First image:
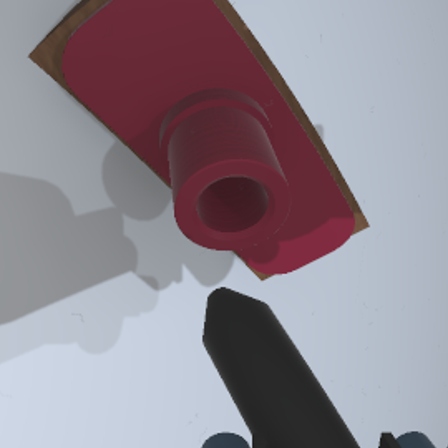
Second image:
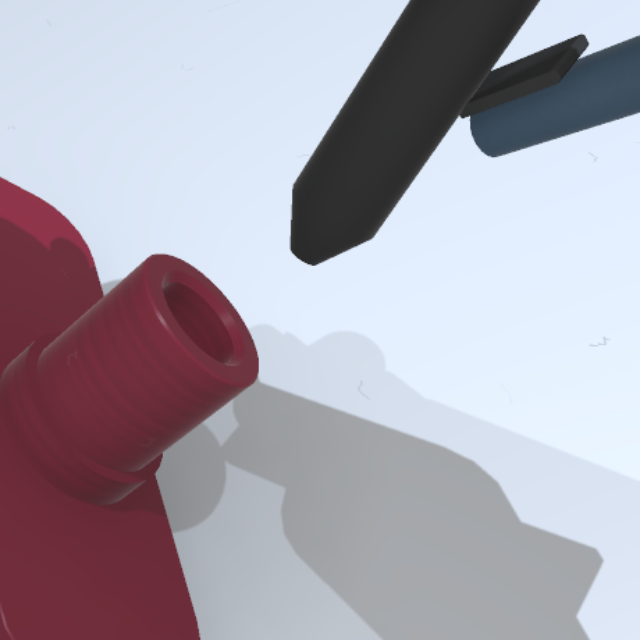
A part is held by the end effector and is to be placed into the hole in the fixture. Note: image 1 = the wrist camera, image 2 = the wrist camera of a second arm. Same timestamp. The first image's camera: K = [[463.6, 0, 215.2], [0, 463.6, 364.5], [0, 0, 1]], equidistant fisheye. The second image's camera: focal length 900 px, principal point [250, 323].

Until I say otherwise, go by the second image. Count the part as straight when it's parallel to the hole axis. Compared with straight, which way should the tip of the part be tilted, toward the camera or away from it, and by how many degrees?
Toward the camera, 5.3°

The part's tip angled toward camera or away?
away

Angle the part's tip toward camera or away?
toward

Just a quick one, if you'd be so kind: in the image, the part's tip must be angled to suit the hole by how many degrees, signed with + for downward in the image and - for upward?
-16.2°

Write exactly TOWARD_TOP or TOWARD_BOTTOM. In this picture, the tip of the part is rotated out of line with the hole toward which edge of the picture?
TOWARD_BOTTOM

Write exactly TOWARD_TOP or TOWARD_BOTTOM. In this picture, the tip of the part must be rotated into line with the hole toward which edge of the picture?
TOWARD_TOP

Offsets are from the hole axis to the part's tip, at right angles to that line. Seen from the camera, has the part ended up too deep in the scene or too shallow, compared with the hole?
Too deep
